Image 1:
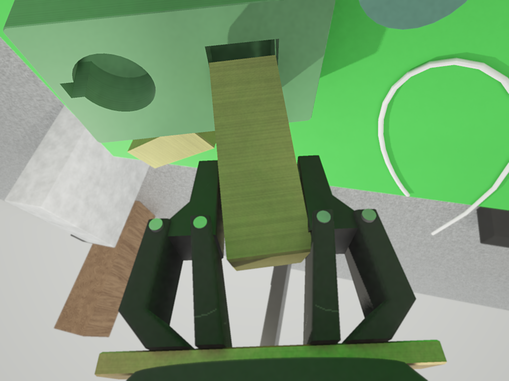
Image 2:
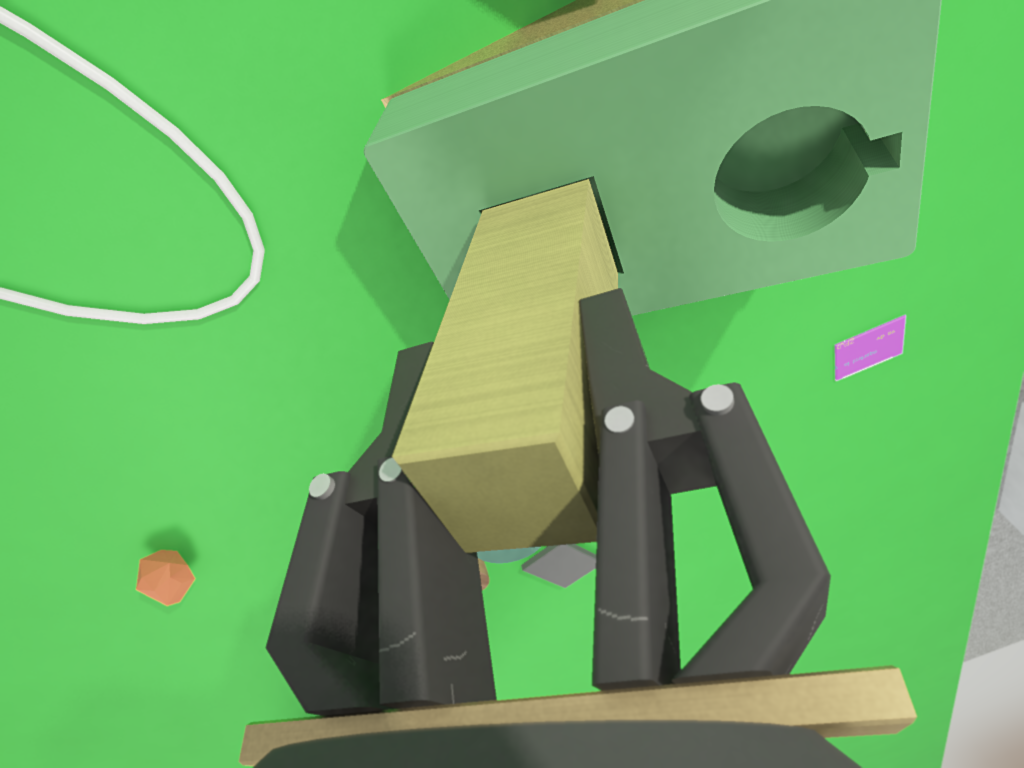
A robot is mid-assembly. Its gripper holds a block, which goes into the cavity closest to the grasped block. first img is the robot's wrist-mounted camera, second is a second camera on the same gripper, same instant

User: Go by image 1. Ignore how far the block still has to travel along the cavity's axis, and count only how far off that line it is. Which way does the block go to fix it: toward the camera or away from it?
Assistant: Toward the camera, 2.4 mm.

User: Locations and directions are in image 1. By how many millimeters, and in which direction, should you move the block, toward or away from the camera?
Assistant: 2.4 mm toward the camera

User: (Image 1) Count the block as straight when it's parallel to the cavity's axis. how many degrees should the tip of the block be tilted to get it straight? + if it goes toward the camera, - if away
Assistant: -5°

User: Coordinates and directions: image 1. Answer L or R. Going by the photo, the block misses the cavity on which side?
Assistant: L

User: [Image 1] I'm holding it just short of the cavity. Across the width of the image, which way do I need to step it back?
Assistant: To the right.

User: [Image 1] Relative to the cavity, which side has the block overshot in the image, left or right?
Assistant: Left
